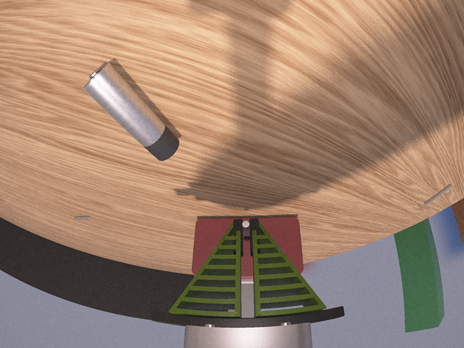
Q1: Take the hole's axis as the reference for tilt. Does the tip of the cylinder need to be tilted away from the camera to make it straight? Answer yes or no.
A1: no
